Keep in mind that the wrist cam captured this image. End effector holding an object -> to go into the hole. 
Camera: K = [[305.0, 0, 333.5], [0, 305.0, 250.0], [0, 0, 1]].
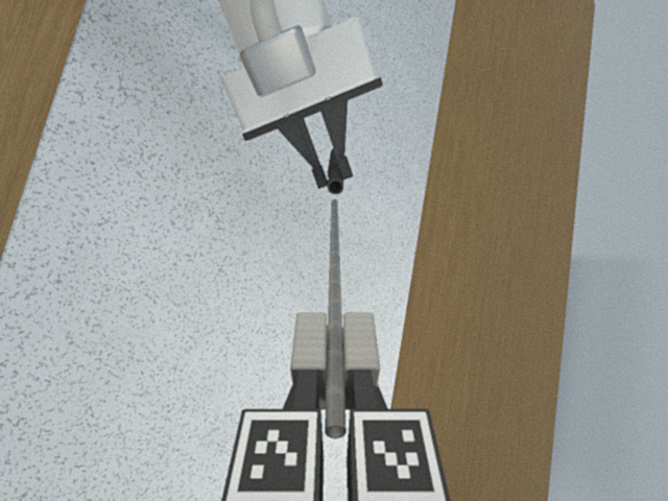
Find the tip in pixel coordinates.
(334, 202)
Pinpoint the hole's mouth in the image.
(335, 186)
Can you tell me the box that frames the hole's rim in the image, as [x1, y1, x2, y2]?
[329, 180, 341, 192]
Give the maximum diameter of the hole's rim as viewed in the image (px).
13 px
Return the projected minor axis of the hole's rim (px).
12 px
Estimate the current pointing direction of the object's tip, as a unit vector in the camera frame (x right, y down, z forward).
[0.00, -0.46, 0.89]
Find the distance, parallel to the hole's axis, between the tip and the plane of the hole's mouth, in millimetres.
Hard to tell from this far: probably 28 to 55 mm. A closer look would help.
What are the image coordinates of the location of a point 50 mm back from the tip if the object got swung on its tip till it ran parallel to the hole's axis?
(332, 233)
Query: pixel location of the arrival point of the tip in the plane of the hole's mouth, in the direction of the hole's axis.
(335, 184)
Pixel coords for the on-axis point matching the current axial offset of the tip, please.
(334, 205)
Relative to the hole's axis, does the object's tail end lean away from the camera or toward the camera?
toward
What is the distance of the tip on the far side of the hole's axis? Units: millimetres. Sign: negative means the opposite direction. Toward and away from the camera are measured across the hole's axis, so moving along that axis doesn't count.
-2.2
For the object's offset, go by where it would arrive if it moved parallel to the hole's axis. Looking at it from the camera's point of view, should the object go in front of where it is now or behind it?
behind
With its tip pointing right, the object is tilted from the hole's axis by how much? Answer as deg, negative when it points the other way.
-1
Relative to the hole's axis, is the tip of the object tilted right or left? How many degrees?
left, 1°
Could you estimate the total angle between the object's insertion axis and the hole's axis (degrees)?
2°
